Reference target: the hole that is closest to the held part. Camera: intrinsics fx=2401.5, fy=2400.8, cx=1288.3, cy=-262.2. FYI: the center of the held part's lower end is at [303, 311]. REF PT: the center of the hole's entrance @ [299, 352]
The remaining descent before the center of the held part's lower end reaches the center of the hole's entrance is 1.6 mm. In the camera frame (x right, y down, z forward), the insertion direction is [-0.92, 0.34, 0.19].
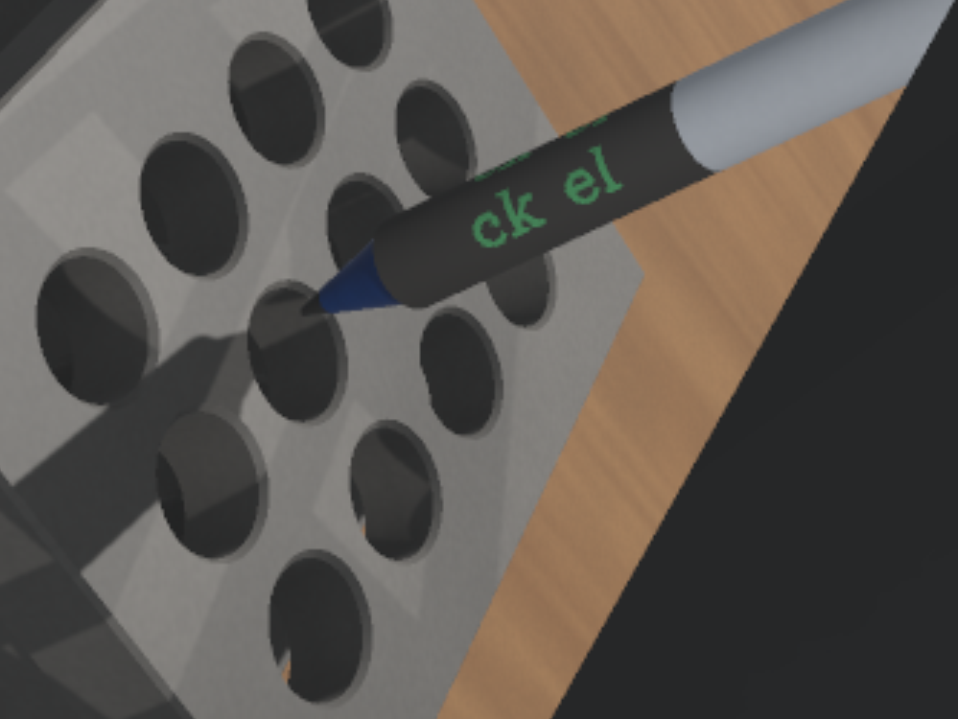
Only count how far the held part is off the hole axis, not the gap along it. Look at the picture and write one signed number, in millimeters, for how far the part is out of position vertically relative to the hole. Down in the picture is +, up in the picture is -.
-3.0 mm
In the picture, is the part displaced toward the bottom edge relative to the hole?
No
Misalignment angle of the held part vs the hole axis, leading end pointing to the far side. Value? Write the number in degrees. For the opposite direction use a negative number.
2
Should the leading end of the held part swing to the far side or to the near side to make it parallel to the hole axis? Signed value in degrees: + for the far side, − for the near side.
-2
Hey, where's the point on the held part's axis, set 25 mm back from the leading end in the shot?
[556, 192]
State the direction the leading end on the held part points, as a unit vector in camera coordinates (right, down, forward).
[-0.88, 0.42, 0.22]
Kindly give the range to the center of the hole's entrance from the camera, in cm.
21.4 cm
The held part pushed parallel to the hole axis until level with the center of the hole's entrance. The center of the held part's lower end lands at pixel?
[287, 317]
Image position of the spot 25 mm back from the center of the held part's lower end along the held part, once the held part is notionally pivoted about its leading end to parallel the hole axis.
[573, 218]
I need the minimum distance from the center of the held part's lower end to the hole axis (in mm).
3.0
